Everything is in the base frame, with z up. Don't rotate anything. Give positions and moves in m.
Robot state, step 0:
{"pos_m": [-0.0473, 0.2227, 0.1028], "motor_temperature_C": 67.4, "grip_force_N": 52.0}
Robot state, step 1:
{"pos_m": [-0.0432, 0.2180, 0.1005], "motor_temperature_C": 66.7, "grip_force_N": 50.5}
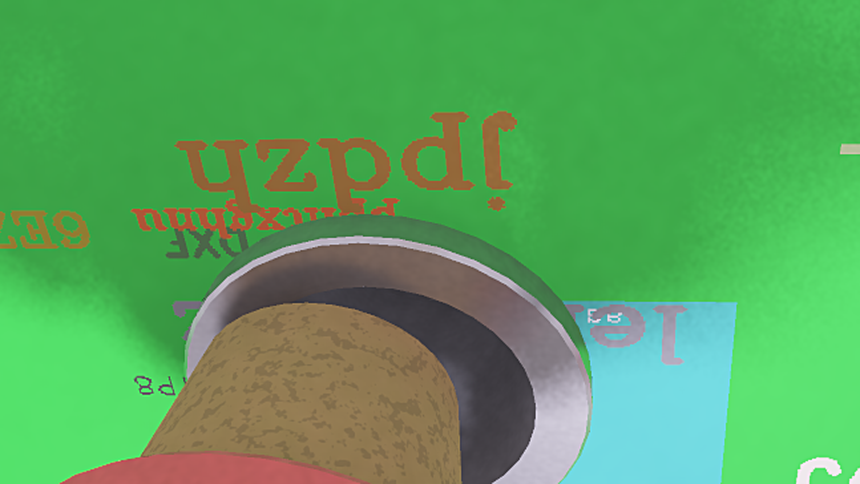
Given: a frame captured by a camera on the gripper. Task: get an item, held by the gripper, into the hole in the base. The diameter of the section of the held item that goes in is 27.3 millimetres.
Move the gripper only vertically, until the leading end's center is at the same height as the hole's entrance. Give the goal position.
[-0.0432, 0.2180, 0.0983]
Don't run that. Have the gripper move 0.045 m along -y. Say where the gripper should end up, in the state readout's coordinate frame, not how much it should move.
[-0.0432, 0.1730, 0.1005]
